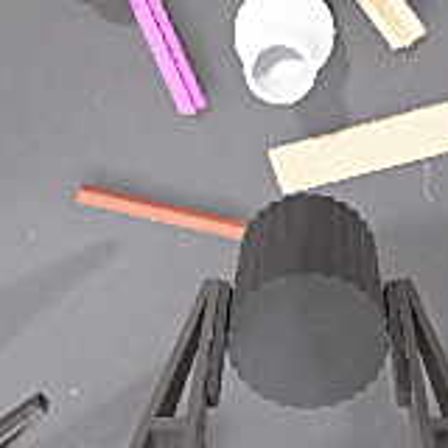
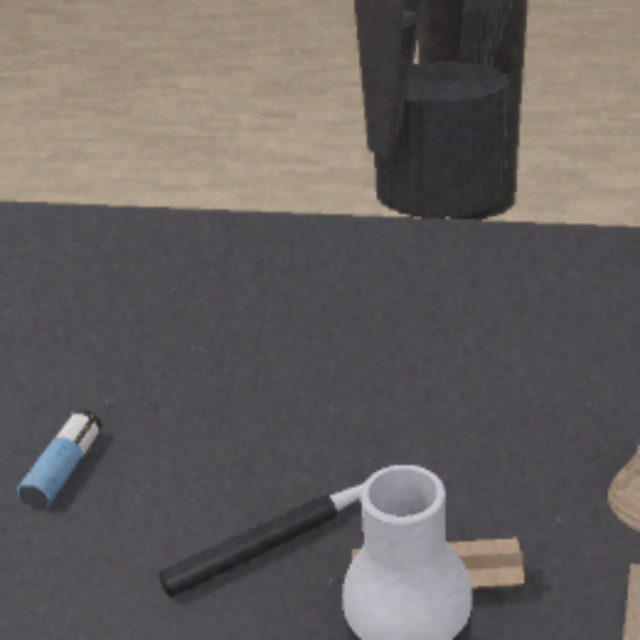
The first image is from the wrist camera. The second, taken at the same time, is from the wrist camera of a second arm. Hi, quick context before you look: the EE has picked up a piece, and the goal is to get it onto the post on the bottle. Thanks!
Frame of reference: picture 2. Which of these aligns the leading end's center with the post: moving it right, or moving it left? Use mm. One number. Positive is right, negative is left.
-11.0

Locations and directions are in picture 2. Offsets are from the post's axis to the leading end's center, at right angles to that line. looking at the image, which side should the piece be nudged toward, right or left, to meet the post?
left
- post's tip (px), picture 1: (280, 71)
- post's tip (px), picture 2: (402, 491)
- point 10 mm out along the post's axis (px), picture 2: (401, 464)

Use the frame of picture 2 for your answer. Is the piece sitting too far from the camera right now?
Yes
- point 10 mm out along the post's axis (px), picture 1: (278, 83)
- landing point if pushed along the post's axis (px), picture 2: (442, 481)
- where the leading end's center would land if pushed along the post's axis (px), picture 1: (307, 91)
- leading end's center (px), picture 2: (440, 191)
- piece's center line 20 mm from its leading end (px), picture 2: (439, 100)
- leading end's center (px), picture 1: (307, 253)
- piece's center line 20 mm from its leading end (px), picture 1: (307, 325)

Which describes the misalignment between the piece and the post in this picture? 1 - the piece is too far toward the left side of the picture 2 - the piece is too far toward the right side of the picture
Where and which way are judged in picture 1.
2

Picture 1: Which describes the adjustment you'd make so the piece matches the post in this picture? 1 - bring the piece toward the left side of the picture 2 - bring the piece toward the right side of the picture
1
